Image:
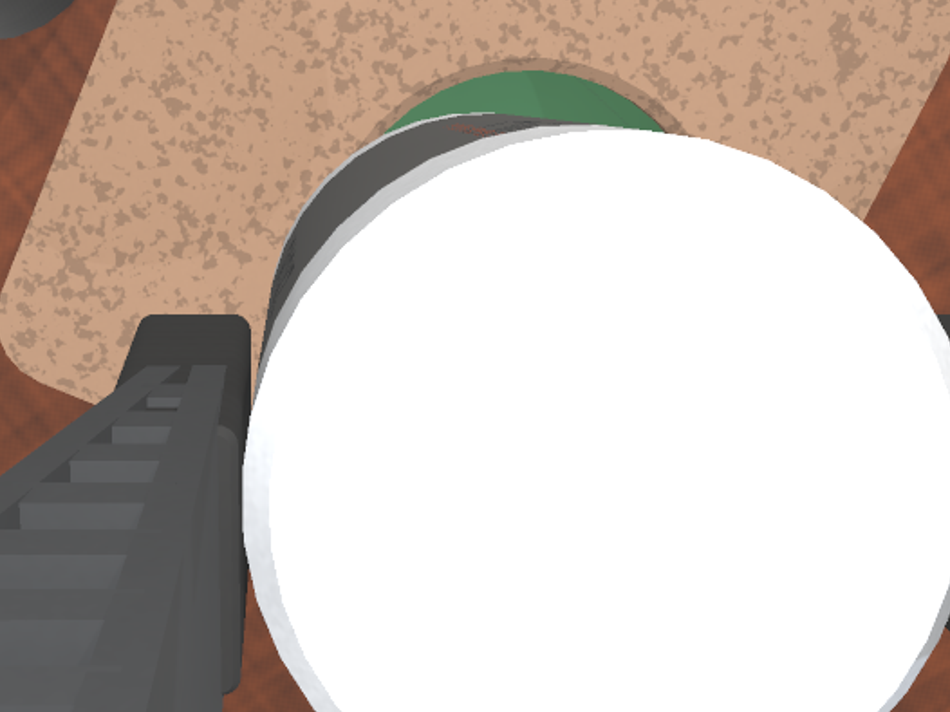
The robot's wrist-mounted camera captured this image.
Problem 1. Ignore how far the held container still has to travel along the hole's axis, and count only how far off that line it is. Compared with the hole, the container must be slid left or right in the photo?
Right
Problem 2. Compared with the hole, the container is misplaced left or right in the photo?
Left
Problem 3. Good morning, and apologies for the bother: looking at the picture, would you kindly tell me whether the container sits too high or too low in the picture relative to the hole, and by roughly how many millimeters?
Too high, by 0.6 mm
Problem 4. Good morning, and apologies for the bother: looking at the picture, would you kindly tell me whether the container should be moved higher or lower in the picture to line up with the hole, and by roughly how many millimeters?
Lower, by 0.6 mm
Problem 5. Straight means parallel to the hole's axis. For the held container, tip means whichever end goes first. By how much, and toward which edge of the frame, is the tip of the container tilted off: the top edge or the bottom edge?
5° toward the bottom edge
